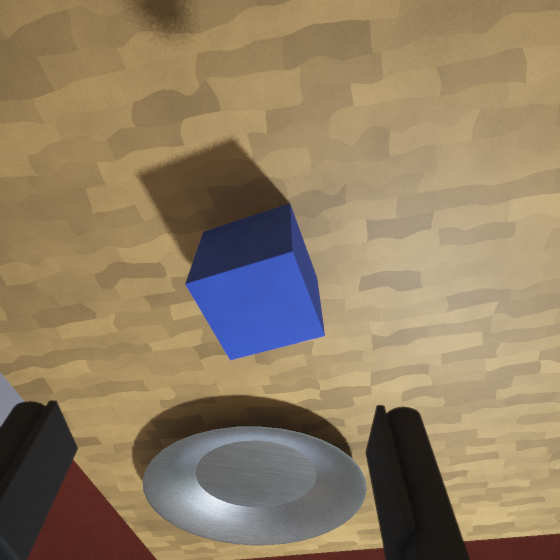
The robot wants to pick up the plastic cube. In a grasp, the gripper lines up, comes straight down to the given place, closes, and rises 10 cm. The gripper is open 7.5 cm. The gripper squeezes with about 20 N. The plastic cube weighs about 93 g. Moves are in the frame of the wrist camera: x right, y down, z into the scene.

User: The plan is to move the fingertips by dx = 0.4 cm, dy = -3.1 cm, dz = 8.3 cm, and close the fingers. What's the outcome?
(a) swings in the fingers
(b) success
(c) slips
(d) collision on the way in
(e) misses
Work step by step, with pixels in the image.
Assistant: Open fingertips: (173, 290) and (338, 293)
Their height above the table: 3.5 cm
Way in: clear.
The fingers overlap it by 1.2 cm from their tips.
Width at the pads: 5.6 cm
Once gripped, the pads press on it about 10° from head-on.
Weight: about 93 g
Center of mass: (260, 280), 0.2 cm horizontally from the middle of where it's gripped
The pads can hold that.
Answer: b
